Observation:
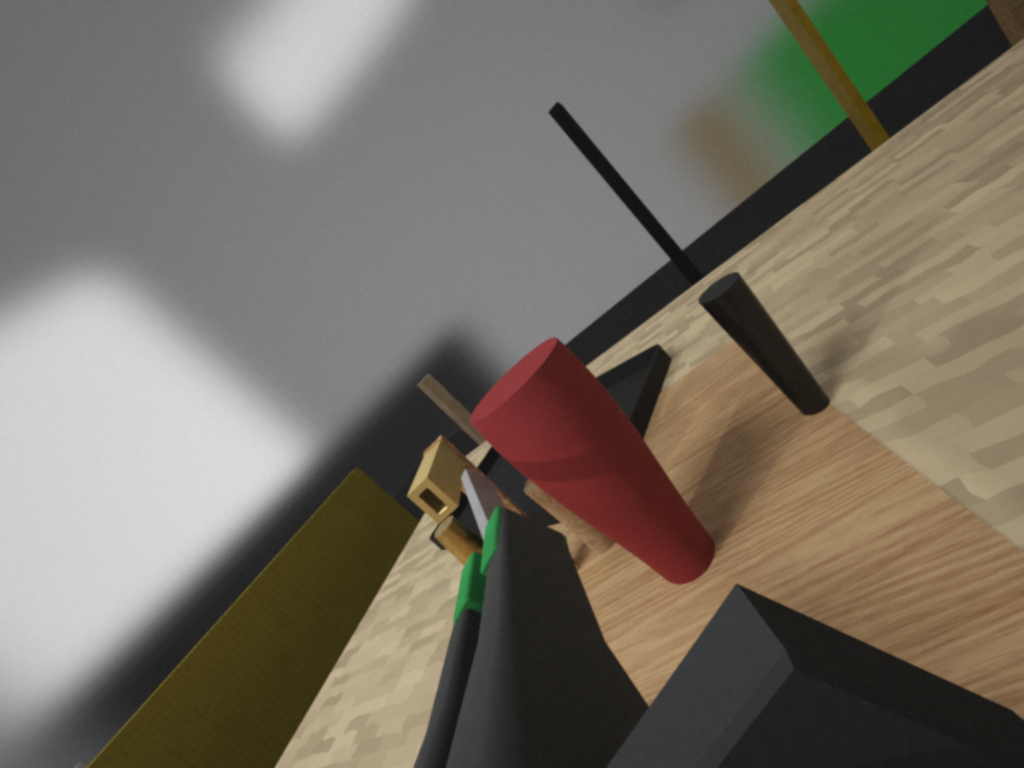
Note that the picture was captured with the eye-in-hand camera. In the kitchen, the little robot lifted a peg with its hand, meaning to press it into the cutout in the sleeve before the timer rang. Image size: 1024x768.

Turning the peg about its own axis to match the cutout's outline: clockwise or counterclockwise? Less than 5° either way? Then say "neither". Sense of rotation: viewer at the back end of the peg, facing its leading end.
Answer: clockwise
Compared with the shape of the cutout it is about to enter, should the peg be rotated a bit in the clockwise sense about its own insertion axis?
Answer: Yes
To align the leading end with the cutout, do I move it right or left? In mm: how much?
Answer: left, 15.7 mm
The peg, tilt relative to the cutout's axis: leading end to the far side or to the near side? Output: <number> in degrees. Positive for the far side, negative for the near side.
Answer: +8
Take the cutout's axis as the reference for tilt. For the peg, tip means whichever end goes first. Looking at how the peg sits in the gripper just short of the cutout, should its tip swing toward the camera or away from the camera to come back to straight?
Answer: Its tip should swing 8° toward the camera.
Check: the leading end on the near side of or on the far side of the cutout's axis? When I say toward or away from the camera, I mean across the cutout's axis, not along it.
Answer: near side
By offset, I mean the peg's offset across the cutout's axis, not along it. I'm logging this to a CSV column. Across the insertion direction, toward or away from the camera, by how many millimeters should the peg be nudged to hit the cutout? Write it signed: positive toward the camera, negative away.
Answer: -17.7
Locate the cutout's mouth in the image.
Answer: (432, 501)
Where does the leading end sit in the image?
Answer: (475, 478)
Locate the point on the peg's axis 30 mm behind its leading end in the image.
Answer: (487, 504)
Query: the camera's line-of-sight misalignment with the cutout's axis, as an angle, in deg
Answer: 28°
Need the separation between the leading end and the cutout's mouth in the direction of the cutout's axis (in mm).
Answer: 7.7 mm
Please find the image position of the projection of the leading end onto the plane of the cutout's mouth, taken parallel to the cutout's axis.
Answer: (476, 470)
